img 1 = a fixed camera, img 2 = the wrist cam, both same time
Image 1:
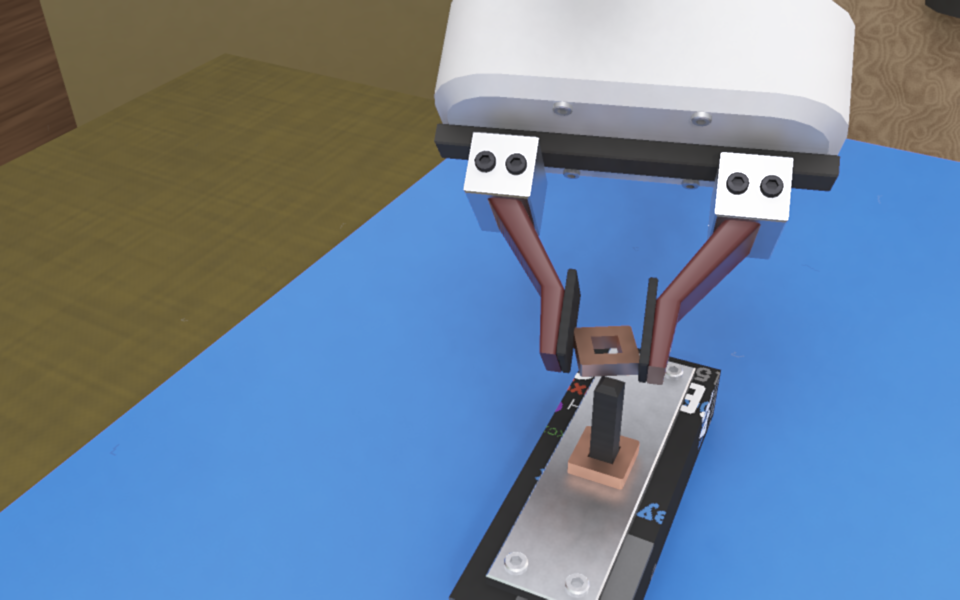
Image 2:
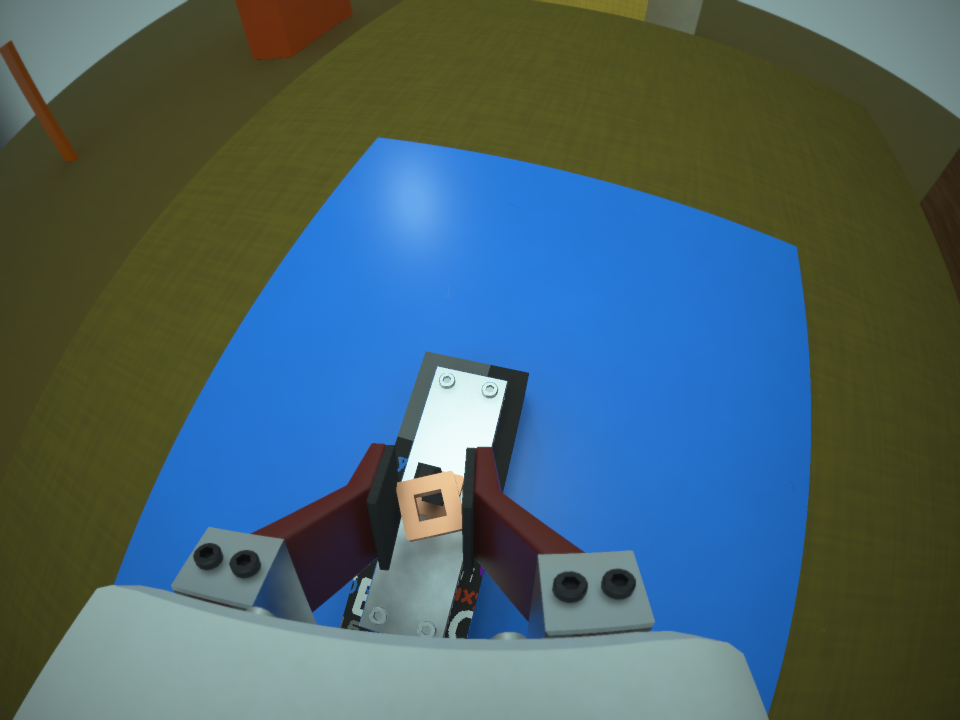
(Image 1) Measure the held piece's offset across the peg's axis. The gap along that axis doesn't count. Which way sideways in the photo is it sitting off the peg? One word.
left
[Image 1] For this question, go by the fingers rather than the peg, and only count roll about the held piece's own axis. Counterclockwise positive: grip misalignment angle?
+15°
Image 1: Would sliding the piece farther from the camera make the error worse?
Yes
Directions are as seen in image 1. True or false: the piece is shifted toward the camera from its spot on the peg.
False
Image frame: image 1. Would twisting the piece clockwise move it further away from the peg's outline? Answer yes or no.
No
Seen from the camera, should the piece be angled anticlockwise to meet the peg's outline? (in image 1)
No
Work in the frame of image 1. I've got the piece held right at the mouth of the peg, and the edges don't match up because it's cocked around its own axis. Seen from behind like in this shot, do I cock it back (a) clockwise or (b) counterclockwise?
a
